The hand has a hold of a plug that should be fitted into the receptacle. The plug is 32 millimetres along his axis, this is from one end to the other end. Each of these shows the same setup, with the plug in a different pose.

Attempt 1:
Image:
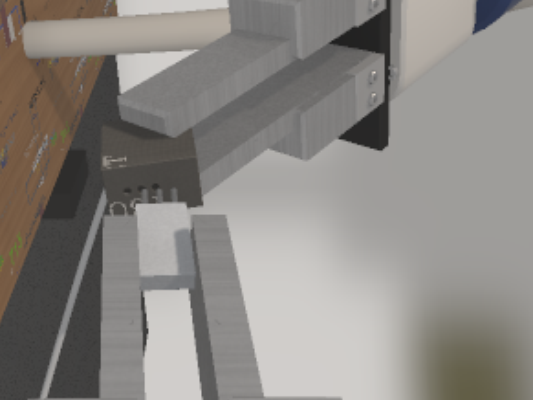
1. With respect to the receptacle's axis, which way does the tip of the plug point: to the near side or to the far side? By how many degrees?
2° to the near side
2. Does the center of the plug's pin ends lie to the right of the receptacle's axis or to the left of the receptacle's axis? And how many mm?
4.2 mm right
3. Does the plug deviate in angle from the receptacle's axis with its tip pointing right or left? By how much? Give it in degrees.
0°
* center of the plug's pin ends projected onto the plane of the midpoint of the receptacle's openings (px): (158, 182)

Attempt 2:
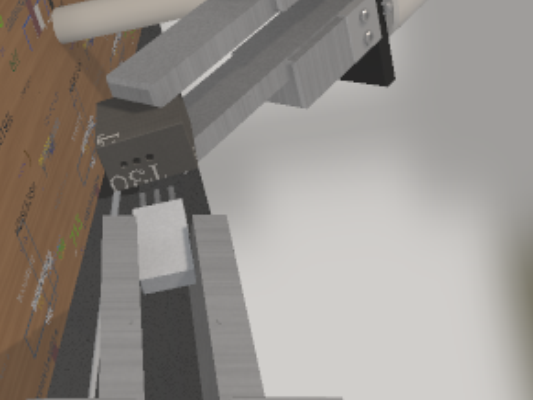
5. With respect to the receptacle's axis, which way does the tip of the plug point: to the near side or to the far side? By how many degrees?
1° to the far side
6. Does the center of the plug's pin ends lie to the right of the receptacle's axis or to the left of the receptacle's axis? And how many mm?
4.4 mm right
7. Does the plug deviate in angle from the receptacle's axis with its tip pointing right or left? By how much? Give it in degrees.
2° left
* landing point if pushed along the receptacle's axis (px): (153, 157)

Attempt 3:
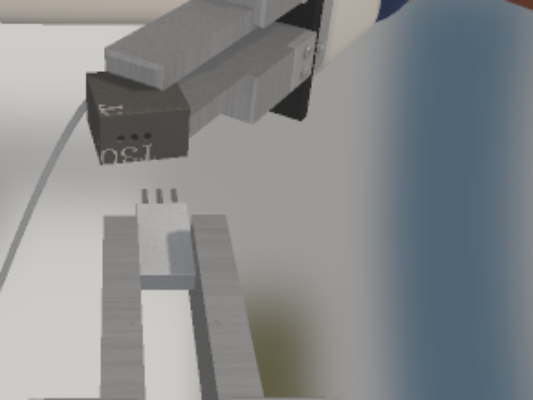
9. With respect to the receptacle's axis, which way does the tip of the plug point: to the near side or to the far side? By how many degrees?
3° to the far side
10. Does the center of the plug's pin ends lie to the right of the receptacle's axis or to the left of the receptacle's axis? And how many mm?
1.0 mm right
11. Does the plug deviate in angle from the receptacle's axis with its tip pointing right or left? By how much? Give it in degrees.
9° right
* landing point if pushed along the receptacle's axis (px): (143, 151)

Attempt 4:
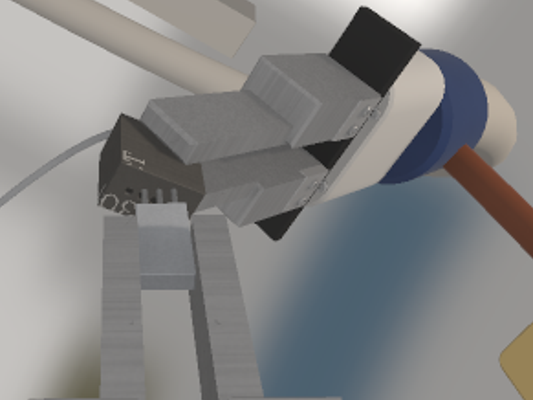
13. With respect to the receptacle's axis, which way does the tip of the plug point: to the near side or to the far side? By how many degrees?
0°
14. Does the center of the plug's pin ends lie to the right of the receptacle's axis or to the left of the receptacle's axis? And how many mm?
4.3 mm right
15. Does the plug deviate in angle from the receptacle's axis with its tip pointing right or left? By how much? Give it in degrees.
0°
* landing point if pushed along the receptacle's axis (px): (157, 174)
